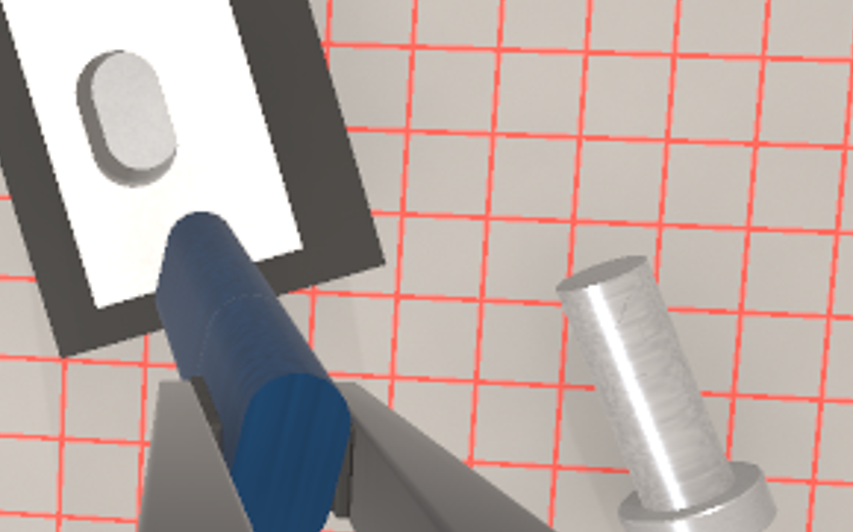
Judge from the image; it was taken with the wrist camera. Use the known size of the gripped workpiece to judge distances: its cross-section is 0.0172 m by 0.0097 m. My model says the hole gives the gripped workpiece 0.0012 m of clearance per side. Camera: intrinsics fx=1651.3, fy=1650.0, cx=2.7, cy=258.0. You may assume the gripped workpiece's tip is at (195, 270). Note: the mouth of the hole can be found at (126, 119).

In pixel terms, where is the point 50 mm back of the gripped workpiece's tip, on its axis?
(239, 363)
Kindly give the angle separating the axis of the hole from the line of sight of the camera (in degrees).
3°
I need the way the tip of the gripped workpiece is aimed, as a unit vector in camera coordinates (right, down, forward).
[0.02, -0.20, 0.98]
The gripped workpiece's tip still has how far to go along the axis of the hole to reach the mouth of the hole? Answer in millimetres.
Can't tell exactly when looking along the axis: roughly 0 to 19 mm. A look from the side would settle it.
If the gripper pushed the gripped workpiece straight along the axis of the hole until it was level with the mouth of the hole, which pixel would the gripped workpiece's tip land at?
(195, 269)
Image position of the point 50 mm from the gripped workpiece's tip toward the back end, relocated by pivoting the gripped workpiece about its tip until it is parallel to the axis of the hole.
(196, 327)
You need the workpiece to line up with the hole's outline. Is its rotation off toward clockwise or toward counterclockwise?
It's off toward clockwise.
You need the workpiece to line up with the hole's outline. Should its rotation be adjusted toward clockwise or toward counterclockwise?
It should be adjusted toward counterclockwise.
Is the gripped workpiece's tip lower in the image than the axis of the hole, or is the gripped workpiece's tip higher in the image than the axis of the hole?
Lower
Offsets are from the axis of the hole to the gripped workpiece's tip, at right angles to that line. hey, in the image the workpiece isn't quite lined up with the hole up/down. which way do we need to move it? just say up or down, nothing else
up
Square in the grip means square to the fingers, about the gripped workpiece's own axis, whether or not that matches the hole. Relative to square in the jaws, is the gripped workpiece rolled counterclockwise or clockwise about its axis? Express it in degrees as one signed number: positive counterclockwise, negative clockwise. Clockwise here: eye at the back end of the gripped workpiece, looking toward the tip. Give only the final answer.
-11
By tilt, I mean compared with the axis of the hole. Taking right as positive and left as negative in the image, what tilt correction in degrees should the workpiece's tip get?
5°
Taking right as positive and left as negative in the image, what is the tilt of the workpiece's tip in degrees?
-5°
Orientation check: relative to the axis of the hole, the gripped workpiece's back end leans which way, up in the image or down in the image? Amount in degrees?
Down, 5°
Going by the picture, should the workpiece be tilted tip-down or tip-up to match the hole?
tip-down
